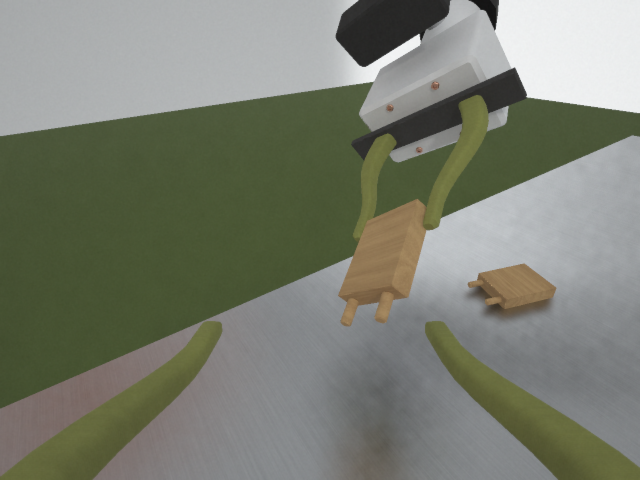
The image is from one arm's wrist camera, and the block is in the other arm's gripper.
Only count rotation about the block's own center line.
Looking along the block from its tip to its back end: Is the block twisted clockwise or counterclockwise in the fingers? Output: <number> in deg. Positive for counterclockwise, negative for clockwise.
+10.7
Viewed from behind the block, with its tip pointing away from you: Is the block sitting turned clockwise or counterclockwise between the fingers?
clockwise
